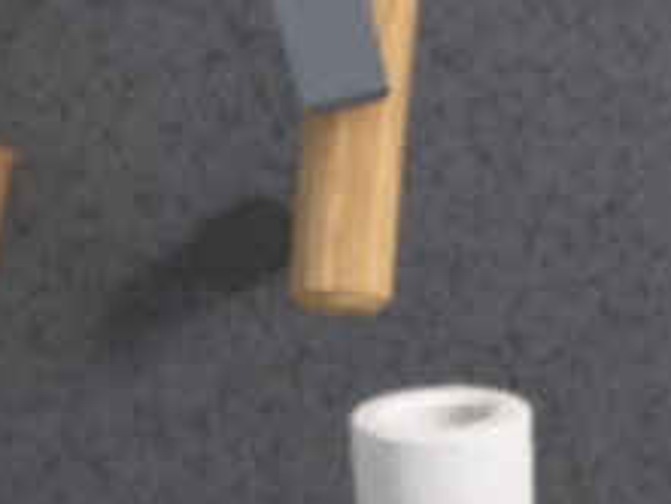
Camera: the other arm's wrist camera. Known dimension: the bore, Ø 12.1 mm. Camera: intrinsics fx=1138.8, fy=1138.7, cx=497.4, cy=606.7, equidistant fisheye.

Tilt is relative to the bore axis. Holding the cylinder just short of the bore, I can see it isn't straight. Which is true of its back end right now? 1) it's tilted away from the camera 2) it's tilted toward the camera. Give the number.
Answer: 1
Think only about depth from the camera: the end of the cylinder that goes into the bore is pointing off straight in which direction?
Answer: Toward the camera
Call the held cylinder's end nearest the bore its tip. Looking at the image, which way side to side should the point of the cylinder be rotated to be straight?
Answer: Right
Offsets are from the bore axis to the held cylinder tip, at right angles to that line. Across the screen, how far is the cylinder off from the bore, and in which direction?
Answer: 10.9 mm to the left
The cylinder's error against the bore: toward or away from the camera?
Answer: Away
